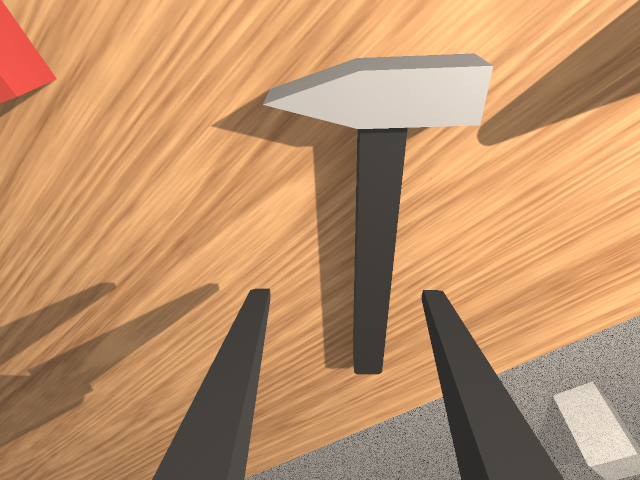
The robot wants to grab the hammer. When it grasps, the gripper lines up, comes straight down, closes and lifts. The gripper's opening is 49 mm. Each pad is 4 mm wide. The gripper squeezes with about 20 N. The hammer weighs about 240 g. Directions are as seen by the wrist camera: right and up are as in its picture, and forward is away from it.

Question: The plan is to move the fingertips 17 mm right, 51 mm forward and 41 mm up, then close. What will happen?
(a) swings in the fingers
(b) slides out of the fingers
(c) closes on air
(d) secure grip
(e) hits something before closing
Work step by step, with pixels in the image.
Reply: Open fingertips: [322, 188] and [428, 188]
Their height above the table: 7 mm
Way in: clear.
The fingers overlap it by 9 mm from their tips.
Width at the pads: 18 mm
Once gripped, the pads press on it head-on.
Weight: about 240 g
Center of mass: [388, 121], 32 mm horizontally from the middle of where it's gripped
The pads can hold that.
Answer: d

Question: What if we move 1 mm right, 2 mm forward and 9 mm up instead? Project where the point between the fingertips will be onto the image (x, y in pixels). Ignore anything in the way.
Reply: [347, 264]

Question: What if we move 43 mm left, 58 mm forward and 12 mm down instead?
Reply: [247, 301]

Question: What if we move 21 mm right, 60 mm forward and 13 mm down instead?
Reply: [379, 302]

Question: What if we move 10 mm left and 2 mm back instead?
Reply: [313, 293]
